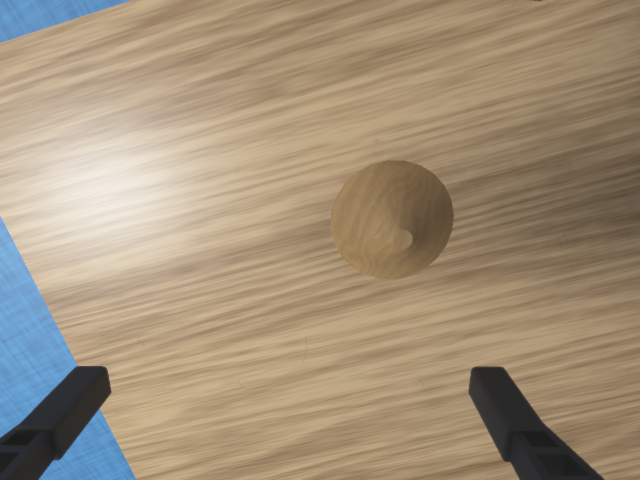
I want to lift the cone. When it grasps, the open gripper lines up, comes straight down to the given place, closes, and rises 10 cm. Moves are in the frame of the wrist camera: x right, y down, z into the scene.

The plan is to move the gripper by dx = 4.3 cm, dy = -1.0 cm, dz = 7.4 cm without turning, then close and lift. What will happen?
The fingers miss it, and close on air.

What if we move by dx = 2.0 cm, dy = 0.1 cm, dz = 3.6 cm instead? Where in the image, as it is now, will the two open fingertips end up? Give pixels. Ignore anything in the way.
(215, 350) and (488, 350)

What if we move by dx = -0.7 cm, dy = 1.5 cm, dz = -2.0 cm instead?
(35, 474) and (470, 476)

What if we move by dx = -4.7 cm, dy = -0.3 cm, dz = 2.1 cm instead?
(1, 349) and (304, 349)

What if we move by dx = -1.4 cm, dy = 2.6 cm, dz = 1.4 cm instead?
(88, 445) and (406, 446)
